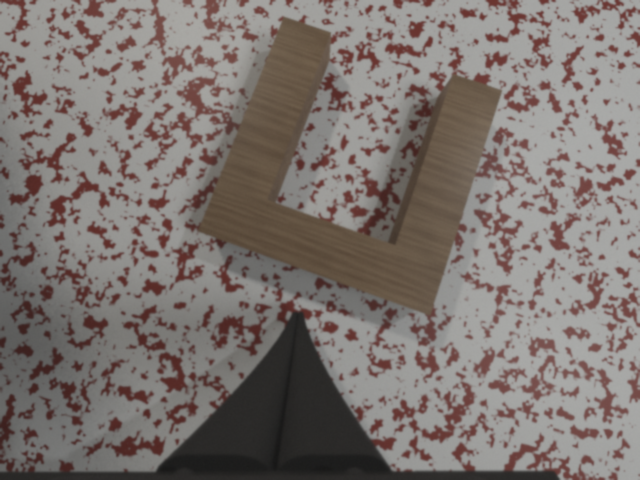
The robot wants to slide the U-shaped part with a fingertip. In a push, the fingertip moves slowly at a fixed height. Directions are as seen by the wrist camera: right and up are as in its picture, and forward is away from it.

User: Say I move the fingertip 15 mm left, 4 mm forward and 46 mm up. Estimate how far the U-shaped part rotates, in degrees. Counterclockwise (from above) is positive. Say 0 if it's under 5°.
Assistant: -14
